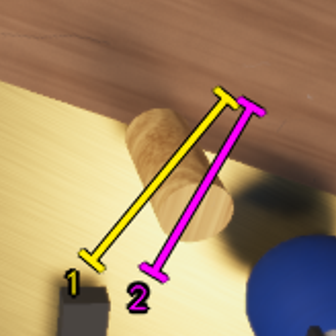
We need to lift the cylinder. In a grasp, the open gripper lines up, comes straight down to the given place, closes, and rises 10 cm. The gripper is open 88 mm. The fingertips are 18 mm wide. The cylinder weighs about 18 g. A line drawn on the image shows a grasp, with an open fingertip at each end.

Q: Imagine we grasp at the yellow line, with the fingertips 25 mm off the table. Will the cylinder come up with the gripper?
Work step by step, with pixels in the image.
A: Open fingertips: [91, 260] and [226, 98]
Way in: clear.
The fingers overlap it by 31 mm from their tips.
Width at the pads: 25 mm
Once gripped, the pads press on it head-on.
Weight: about 18 g
Center of mass: [174, 171], 2 mm horizontally from the middle of where it's gripped
The pads can hold that.
Answer: Yes.
